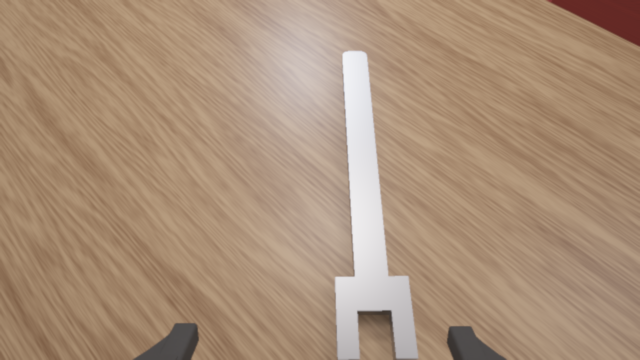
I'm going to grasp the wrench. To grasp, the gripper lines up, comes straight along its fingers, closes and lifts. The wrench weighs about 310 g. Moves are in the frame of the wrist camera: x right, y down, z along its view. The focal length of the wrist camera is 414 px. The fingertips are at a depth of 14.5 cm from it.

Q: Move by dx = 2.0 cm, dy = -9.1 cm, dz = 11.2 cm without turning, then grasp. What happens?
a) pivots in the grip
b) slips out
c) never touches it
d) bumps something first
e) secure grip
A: c
